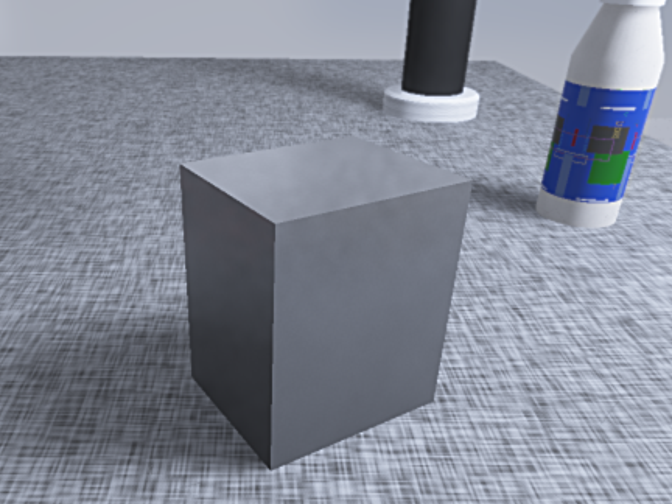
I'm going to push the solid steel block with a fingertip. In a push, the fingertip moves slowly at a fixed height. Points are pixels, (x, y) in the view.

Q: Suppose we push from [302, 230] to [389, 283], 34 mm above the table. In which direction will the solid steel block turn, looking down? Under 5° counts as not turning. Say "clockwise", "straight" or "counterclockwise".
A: clockwise
